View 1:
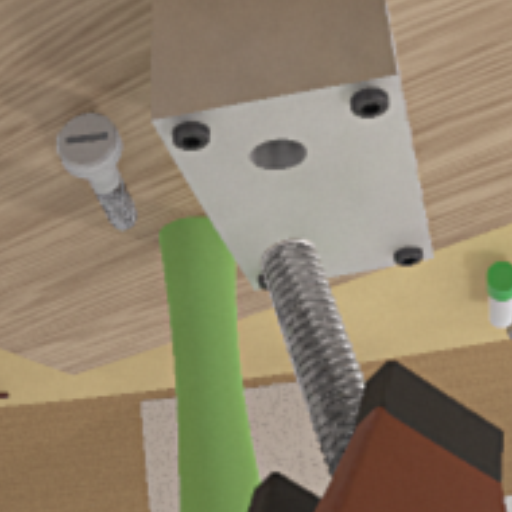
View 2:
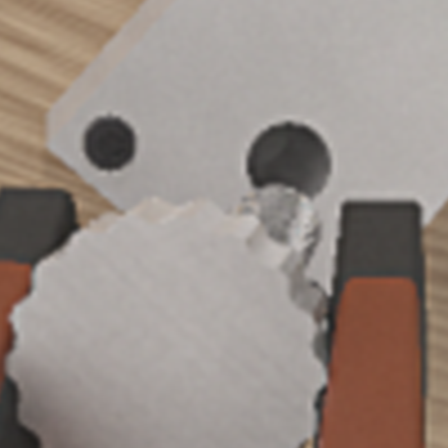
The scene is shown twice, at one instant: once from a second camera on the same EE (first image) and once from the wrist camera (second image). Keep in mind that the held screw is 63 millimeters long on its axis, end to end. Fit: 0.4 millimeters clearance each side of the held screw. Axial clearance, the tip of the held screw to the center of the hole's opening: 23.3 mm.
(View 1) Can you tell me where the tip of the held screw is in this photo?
(288, 256)
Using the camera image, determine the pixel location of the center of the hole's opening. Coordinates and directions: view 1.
(278, 155)
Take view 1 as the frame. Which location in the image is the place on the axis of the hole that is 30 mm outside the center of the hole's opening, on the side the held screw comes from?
(295, 308)
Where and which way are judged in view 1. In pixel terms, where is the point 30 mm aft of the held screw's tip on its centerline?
(341, 409)
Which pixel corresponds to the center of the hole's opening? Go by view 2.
(289, 164)
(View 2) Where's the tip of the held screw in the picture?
(276, 228)
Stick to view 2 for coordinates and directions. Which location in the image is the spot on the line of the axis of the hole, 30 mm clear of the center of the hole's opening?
(328, 200)
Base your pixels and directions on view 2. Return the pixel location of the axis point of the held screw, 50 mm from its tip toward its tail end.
(194, 332)
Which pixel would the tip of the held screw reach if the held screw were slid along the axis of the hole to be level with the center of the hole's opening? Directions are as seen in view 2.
(251, 196)
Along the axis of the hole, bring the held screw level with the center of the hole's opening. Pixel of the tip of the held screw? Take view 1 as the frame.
(276, 136)
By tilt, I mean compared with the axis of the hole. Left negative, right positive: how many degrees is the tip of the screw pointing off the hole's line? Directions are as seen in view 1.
-9°
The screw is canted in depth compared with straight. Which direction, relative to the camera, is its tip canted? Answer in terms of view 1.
Away from the camera
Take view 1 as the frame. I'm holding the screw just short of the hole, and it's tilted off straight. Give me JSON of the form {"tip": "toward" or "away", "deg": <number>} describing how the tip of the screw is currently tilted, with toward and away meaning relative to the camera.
{"tip": "away", "deg": 12}
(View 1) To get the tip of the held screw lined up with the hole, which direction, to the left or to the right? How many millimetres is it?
right, 0.1 mm
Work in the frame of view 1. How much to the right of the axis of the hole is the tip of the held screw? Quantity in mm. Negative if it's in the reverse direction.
-0.1
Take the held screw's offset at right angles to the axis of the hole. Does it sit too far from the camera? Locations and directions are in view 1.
No.
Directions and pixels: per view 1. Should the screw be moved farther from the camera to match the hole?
Yes
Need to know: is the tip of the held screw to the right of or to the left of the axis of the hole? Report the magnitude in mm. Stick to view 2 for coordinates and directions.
left, 4.7 mm
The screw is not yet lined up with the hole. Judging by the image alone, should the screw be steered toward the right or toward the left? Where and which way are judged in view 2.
Toward the right
